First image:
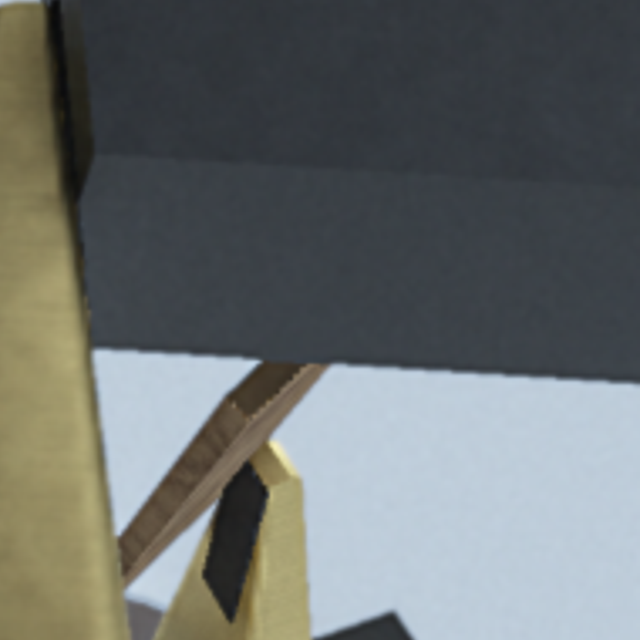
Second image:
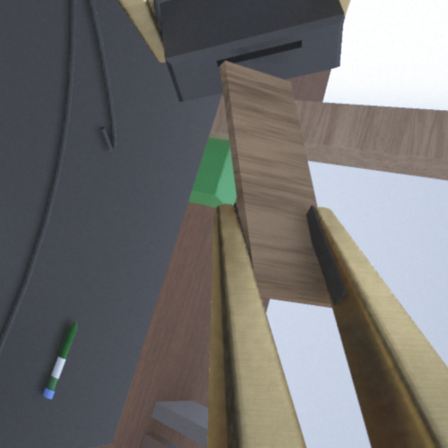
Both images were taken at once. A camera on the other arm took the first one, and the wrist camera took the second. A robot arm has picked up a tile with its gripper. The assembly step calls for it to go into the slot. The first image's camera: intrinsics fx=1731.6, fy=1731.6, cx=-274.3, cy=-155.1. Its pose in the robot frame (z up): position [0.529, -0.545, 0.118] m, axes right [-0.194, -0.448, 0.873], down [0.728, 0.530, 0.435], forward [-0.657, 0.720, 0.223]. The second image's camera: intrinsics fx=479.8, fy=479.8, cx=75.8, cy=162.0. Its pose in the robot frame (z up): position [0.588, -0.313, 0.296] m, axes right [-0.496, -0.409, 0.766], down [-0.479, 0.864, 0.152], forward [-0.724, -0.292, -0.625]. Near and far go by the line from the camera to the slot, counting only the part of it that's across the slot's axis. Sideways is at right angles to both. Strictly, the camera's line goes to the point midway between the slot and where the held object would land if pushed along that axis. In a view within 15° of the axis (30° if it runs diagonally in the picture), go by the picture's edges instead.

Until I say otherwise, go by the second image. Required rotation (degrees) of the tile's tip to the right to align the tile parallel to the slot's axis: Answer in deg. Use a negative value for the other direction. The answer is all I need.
-2

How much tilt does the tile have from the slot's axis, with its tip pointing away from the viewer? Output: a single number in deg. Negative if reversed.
-3

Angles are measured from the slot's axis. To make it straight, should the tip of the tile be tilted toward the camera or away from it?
The tip should be tilted 3° away from the camera.

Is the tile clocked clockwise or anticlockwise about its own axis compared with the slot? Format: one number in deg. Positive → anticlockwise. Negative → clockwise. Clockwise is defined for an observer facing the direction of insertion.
-43

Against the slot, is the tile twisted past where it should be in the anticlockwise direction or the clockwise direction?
clockwise

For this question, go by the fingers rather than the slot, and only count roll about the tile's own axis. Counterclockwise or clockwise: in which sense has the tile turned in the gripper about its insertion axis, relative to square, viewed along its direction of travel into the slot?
Clockwise

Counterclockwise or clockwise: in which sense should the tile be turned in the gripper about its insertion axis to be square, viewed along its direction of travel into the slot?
Counterclockwise

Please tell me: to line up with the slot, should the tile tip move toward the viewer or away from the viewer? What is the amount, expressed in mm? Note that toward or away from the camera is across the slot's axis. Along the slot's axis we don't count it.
Toward, 2 mm

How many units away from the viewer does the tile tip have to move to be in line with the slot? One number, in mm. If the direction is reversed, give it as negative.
-2
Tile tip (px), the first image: [334, 315]
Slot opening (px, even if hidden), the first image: [384, 302]
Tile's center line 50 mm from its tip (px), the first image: [200, 481]
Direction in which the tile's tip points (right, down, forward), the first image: [0.05, -0.62, -0.78]
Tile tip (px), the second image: [255, 73]
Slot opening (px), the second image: [258, 54]
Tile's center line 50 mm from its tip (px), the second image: [276, 193]
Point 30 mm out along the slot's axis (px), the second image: [273, 116]
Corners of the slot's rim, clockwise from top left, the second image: [216, 60], [302, 40], [302, 47], [217, 67]
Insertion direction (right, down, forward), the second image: [0.03, -0.84, 0.54]
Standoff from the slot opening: 7 mm
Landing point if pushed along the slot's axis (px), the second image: [252, 59]
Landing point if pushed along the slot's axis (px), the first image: [355, 280]

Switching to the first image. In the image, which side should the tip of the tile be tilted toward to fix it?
Left

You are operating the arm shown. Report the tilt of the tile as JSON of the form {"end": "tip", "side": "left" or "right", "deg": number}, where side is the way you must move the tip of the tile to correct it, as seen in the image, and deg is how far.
{"end": "tip", "side": "left", "deg": 4}

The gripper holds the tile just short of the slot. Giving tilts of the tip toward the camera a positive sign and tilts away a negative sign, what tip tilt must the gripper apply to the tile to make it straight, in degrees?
-2°

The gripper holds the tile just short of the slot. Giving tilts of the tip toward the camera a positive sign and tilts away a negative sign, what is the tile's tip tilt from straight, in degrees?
+2°
